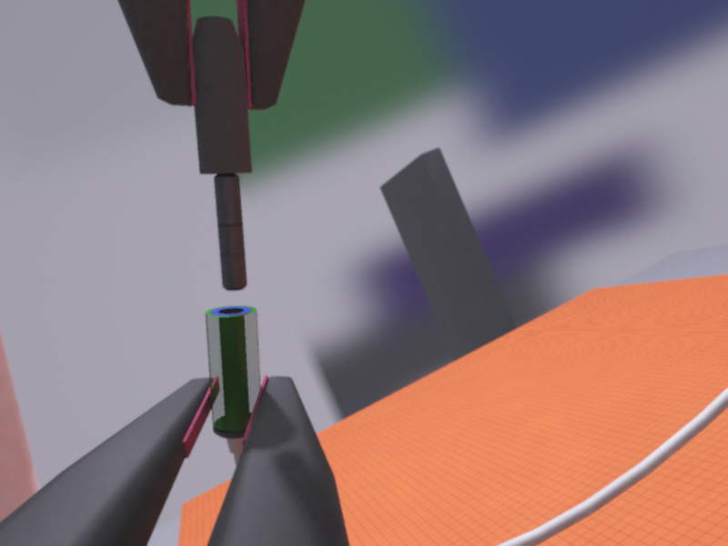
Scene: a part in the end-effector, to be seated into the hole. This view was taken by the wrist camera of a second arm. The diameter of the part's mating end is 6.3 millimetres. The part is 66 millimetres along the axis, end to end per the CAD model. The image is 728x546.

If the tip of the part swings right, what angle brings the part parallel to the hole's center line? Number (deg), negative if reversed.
-1

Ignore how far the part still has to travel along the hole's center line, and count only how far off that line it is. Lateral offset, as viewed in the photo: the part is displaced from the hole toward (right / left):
Right

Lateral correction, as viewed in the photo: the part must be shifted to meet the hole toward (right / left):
Left

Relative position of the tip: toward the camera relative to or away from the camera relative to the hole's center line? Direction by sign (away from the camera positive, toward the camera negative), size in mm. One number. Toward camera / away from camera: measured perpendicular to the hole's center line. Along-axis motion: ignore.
-2.2
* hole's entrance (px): (231, 311)
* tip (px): (235, 289)
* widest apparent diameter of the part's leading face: 17 px
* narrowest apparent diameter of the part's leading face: 3 px
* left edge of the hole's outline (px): (218, 312)
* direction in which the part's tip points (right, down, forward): [0.03, 0.99, 0.17]
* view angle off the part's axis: 80°

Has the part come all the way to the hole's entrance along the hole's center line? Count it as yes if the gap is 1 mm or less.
no
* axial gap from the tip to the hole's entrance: 6.3 mm
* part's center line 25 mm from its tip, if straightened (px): (229, 193)
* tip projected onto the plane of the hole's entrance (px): (236, 312)
